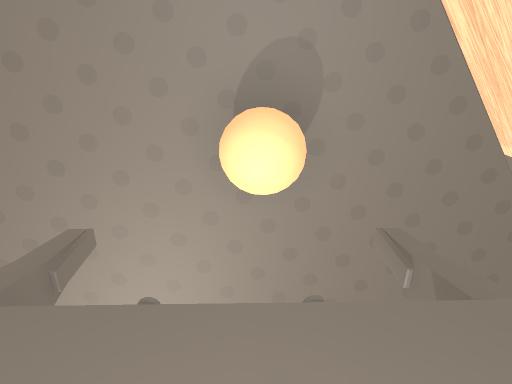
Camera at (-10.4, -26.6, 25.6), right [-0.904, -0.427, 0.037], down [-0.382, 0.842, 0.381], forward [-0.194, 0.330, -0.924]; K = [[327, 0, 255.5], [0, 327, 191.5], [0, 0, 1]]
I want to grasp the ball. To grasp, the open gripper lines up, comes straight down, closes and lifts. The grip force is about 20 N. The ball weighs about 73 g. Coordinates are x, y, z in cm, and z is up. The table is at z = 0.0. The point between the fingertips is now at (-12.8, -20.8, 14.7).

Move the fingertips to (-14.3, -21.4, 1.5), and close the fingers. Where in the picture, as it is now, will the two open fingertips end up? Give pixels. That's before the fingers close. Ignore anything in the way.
(190, 147) and (330, 148)

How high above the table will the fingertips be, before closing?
1.5 cm

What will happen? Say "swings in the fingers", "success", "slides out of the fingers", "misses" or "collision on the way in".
success
